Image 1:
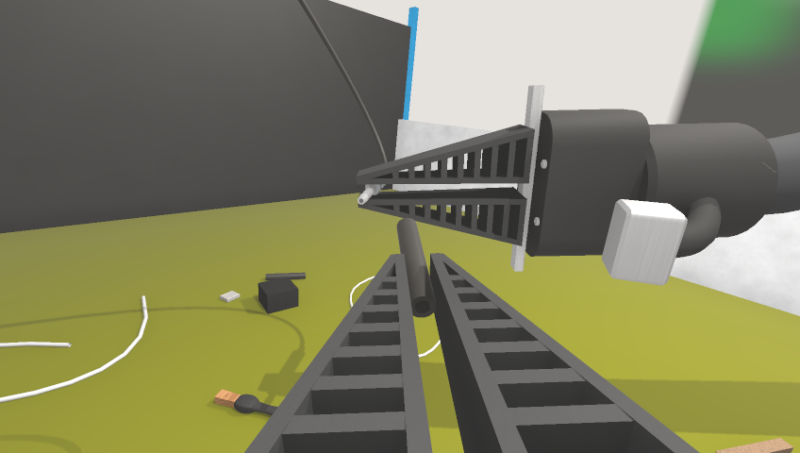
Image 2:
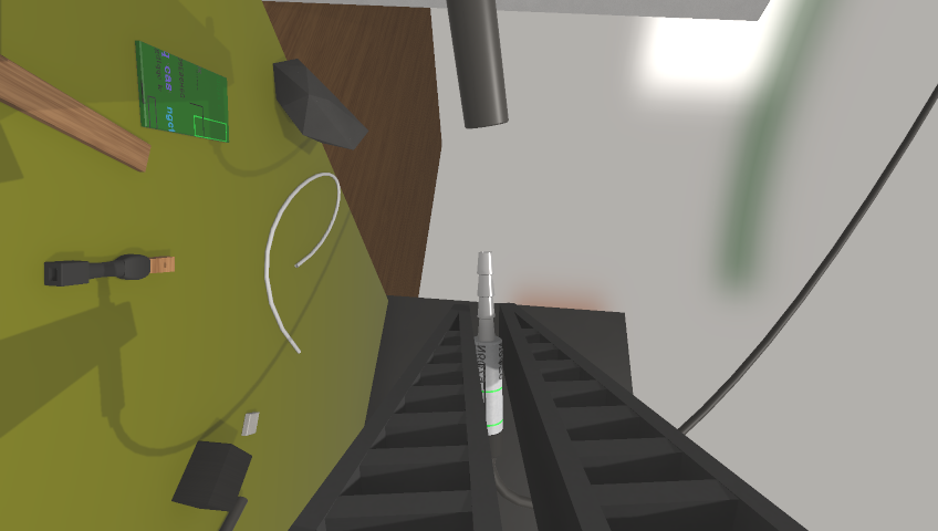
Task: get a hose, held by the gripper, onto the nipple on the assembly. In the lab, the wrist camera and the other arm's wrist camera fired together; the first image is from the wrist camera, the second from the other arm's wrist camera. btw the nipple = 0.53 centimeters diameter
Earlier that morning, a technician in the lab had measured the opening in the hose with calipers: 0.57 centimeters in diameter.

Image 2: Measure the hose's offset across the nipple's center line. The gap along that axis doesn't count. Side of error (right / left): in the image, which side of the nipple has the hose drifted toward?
Right
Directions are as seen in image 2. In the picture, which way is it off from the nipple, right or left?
right
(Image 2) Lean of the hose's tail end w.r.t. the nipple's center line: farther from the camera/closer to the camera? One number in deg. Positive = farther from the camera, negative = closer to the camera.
-15
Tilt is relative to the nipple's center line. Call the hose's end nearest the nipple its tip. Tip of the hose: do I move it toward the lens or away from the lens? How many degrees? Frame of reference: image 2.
Toward the lens, 15°
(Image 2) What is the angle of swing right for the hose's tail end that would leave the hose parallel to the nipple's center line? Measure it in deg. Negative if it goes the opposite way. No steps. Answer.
+7
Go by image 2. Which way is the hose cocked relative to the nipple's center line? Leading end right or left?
Right
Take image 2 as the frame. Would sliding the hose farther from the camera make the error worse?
No
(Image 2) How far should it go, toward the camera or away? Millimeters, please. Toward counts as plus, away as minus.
-30.3 mm
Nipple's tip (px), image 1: (361, 201)
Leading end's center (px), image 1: (406, 226)
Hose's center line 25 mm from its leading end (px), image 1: (412, 256)
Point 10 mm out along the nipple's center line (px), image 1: (356, 206)
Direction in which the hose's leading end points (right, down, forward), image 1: [-0.08, -0.50, 0.86]
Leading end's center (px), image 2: (486, 125)
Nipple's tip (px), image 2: (485, 252)
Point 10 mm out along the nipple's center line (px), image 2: (485, 218)
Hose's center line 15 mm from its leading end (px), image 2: (476, 48)
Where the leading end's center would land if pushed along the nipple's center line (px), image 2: (488, 265)
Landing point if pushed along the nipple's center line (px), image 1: (415, 206)
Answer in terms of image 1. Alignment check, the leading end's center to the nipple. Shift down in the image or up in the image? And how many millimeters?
1.3 mm up
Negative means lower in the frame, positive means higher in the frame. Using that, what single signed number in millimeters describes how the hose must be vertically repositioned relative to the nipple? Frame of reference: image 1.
+1.3 mm
